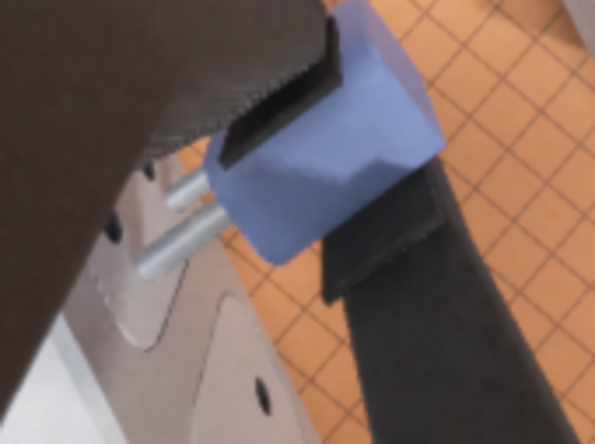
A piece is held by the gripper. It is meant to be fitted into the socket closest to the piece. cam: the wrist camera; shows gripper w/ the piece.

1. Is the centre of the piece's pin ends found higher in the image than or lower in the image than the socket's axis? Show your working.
Leading end at (158, 233), socket at (130, 191)
Gap along the axis ≈ 0.6 mm
Pushed straight in, it lands at (154, 235)
Its miss has a component of 51.1 px toward the bottom of the picture
Scale that way ≈ 7.33 px/mm
Offset = 51.1 / 7.33 = 7.0 mm
=> lower
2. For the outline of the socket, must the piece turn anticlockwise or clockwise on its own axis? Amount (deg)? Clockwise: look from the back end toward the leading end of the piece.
clockwise, 1°
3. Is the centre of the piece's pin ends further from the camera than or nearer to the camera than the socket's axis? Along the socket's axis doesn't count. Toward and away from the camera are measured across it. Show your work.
Leading end at (158, 233), socket at (130, 191)
Gap along the axis ≈ 0.6 mm
Pushed straight in, it lands at (154, 235)
Its miss has a component of 7.8 px further from the camera
Scale that way ≈ 2.89 px/mm
Offset = 7.8 / 2.89 = 2.7 mm
=> further
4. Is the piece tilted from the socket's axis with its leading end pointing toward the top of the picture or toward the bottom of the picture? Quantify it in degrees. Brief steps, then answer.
Leading end at (158, 233)
30 mm back along its center line: (326, 109)
If it were straight, that would be at (344, 141)
The difference has a component of 36.1 px toward the top of the picture
At about 7.28 px/mm, that's 36.1 / 7.28 = 5.0 mm
Its back end leans asin(5.0 / 30) = 10° that way, so its leading end points toward the bottom of the picture
=> down, 10°
